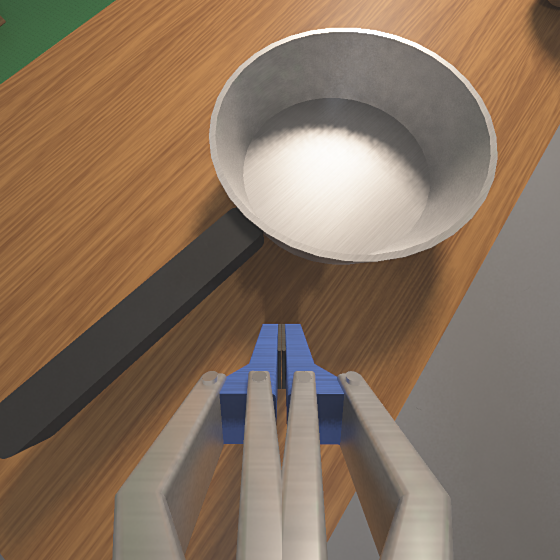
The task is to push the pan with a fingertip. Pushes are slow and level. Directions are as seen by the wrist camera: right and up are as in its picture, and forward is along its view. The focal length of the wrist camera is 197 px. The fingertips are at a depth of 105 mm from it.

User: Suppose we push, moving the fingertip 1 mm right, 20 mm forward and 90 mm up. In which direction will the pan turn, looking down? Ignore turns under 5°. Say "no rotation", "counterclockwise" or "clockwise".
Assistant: clockwise

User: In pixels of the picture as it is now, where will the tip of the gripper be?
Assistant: (282, 188)

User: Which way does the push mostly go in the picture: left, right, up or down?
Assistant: up

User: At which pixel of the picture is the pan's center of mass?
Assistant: (326, 171)

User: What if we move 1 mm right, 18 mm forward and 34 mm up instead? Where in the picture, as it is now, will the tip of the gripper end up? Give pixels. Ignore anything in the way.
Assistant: (283, 276)

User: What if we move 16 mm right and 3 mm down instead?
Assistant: (312, 345)
